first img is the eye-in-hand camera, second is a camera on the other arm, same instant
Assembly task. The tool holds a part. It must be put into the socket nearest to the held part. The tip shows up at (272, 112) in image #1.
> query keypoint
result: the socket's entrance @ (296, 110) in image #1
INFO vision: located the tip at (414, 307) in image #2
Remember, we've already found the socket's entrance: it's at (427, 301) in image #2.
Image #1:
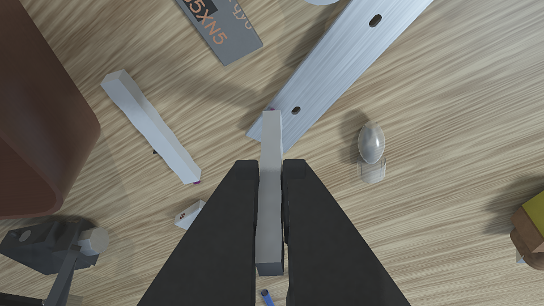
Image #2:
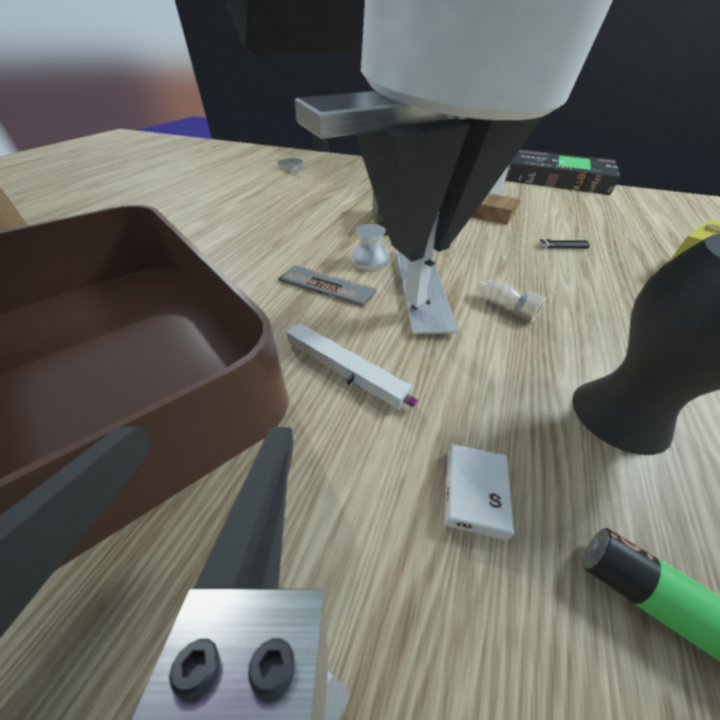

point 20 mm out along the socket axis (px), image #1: (299, 141)
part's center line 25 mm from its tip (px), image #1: (272, 150)
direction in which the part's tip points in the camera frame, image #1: [0.01, -0.70, 0.71]
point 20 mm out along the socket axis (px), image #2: (433, 271)
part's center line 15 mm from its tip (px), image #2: (417, 284)
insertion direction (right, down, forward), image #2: [0.00, 0.70, 0.71]
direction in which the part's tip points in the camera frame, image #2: [0.03, 0.70, 0.71]
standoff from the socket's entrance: 0.4 mm
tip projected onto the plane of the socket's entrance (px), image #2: (414, 308)
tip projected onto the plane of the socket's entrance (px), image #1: (272, 111)
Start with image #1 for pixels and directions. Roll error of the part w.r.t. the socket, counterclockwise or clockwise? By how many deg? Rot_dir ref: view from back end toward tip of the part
Can't tell exactly from this view: probably between 24° counterclockwise and 54° counterclockwise. A closer look or another angle would help.
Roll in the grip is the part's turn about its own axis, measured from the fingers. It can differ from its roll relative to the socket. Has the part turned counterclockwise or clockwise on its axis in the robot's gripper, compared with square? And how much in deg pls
Hard to tell from this view: probably between 2° clockwise and 29° counterclockwise. I'd look again from closer, or from another side.
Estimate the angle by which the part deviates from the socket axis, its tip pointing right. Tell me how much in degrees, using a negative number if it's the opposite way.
1
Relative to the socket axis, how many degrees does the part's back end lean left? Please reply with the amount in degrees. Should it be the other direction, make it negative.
1
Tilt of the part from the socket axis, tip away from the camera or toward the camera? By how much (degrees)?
away, 1°
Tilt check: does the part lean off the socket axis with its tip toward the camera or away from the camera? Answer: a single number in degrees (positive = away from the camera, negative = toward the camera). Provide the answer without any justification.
1
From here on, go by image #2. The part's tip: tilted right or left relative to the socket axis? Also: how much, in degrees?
right, 2°
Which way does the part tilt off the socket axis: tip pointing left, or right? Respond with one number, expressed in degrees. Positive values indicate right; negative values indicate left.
2
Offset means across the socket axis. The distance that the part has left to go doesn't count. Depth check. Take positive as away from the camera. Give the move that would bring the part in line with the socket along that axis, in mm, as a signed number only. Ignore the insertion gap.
+8.0
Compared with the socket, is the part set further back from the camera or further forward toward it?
Further forward
